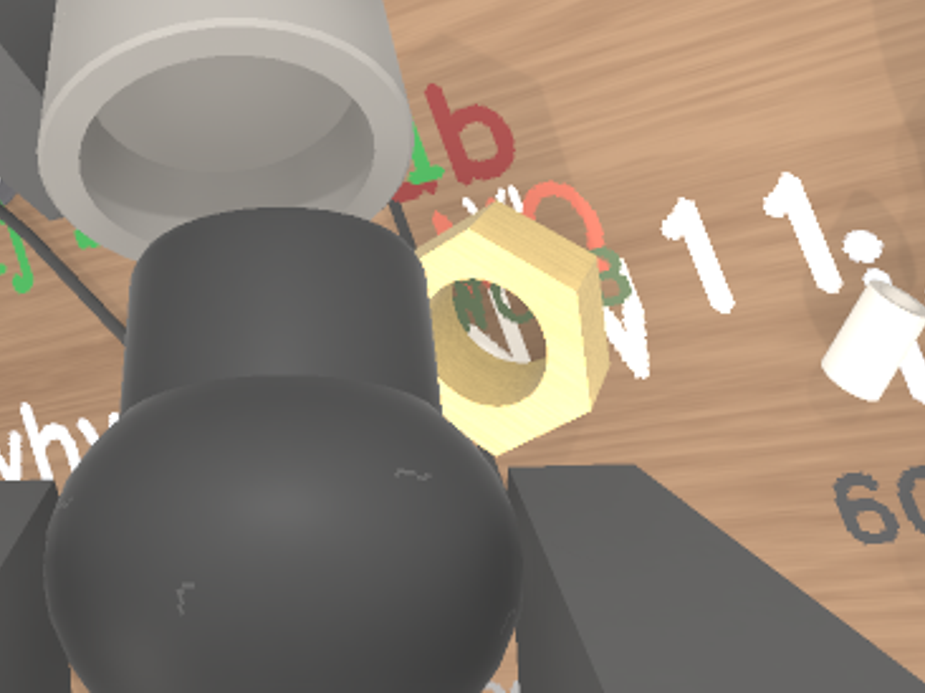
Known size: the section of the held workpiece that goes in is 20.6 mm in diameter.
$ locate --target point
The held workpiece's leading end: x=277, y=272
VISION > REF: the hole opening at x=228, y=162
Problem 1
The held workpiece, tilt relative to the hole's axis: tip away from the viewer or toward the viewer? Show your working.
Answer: If it were straight, the held workpiece would be seen about 55° from end-on
It's seen about 66° from end-on
Its back end leans 66 - 55 = 11° away from the viewer, so its tip points toward the viewer
Answer: toward

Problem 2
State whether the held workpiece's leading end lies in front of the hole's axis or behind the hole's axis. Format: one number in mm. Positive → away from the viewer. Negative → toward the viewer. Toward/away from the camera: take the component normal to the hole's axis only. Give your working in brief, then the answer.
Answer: Tip at x=277, y=272, hole at x=228, y=162
Gap along the axis ≈ 5.0 mm
Pushed straight in, it lands at x=272, y=214
Its miss has a component of 55.0 px away from the viewer
Scale that way ≈ 8.95 px/mm
Offset = 55.0 / 8.95 = 6.1 mm
Answer: 6.1

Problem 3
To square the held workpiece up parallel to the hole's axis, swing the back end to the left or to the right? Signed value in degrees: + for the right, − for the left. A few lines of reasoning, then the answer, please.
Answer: Tip at x=277, y=272
20 mm back along its center line: x=284, y=606
If it were straight, that would be at x=308, y=584
The difference has a component of 25.2 px to the left
At about 17.72 px/mm, that's 25.2 / 17.72 = 1.4 mm
Its back end leans asin(1.4 / 20) = 4° that way, so its tip points to the right
Answer: 4

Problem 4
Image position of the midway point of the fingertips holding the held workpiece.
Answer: x=286, y=597

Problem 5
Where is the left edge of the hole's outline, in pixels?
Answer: x=80, y=175

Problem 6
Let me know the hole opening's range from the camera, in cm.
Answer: 7.5 cm
